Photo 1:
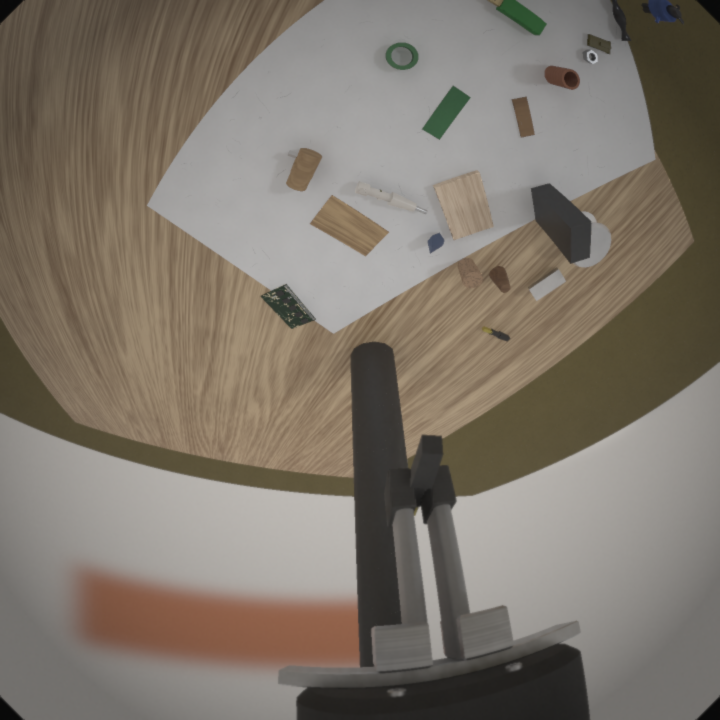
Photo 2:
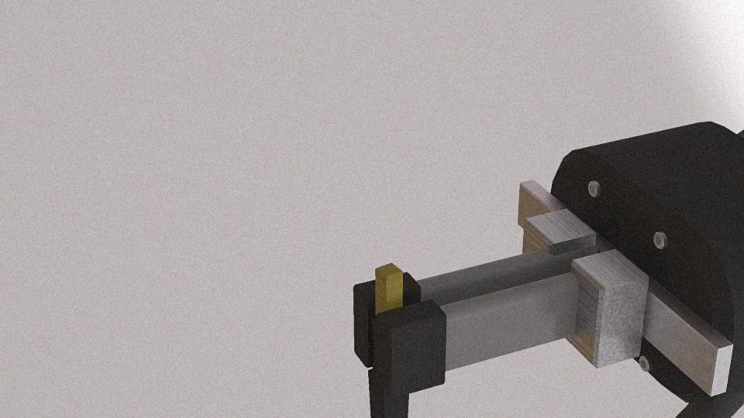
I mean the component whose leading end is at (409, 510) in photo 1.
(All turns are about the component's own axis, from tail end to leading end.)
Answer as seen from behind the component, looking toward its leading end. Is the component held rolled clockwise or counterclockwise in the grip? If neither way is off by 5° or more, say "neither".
Clockwise
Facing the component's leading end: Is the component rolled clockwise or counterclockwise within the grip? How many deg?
9° counterclockwise
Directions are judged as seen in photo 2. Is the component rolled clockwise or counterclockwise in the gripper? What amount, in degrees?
9° counterclockwise
